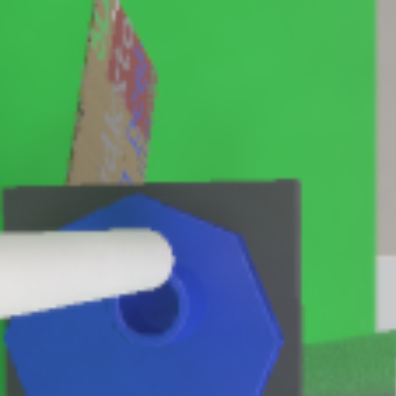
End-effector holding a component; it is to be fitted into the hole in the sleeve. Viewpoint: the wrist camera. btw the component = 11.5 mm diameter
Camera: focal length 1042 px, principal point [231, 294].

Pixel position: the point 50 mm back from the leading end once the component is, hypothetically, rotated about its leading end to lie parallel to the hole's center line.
[33, 262]
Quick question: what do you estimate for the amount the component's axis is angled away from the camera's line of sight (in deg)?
19.5°
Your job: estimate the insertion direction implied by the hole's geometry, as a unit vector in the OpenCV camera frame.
[0.24, -0.04, 0.97]
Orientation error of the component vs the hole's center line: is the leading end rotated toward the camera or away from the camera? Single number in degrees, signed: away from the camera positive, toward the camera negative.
-0.7
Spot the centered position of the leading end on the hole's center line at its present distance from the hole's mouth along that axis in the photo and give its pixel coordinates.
[141, 305]
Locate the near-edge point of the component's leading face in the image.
[172, 257]
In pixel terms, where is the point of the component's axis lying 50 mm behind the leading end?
[30, 272]
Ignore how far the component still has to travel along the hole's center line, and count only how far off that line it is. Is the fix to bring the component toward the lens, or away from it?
Away from the lens, 1.4 mm.
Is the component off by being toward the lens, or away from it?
Toward the lens, 1.4 mm.
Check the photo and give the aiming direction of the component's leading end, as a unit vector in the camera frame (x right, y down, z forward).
[0.25, -0.07, 0.97]
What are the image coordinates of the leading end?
[144, 259]
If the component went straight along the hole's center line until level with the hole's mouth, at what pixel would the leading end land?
[149, 259]
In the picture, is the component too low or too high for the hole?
It's too high in the picture.
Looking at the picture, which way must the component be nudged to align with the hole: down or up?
Down
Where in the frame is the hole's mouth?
[146, 305]
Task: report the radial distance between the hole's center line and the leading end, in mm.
8.9 mm
